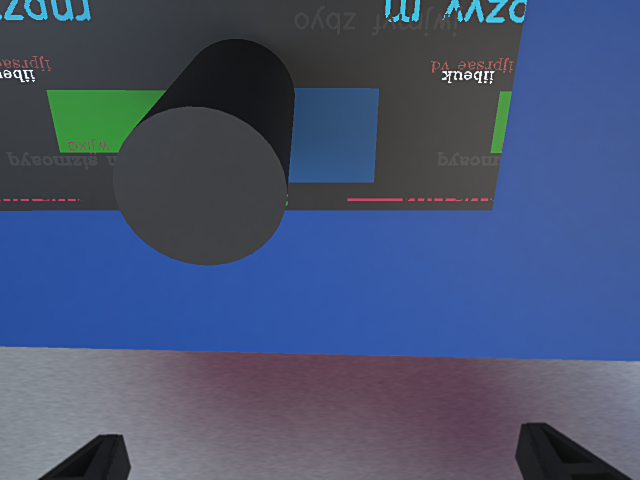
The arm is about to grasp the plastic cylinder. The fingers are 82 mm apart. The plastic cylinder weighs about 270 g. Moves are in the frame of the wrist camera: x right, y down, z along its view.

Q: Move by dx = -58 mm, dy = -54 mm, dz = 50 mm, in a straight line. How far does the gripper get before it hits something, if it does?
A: All the way

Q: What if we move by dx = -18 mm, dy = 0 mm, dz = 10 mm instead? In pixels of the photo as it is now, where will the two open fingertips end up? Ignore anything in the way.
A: (62, 434) and (422, 424)

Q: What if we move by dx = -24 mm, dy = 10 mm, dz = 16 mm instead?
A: (48, 469) and (394, 459)

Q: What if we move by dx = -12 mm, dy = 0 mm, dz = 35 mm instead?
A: (127, 403) and (431, 395)

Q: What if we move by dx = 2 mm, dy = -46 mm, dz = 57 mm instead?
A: (196, 235) and (462, 228)

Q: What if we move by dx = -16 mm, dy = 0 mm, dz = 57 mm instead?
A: (138, 383) and (403, 375)
